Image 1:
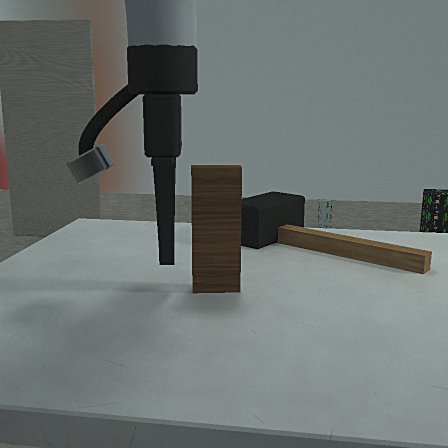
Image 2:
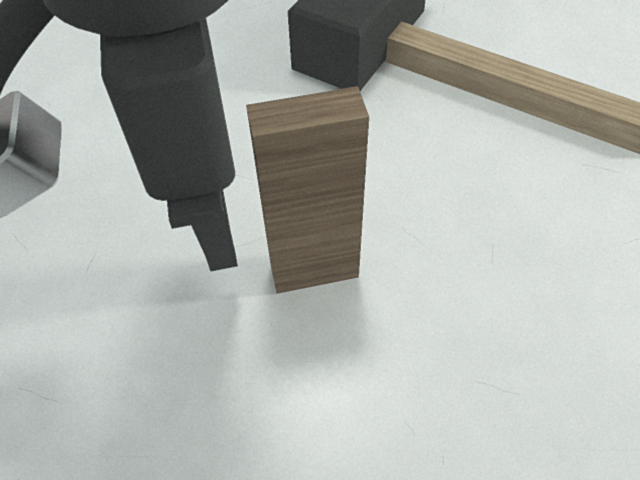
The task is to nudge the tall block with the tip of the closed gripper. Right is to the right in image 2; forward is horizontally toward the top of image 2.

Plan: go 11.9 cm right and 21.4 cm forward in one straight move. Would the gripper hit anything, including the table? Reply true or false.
true
